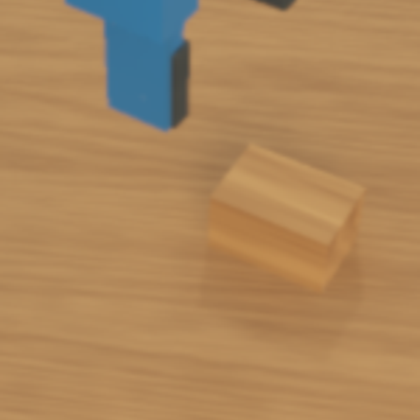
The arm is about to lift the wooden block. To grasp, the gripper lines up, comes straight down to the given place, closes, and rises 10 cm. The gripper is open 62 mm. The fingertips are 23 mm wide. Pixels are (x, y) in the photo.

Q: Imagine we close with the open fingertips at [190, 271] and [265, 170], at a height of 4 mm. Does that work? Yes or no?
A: Yes
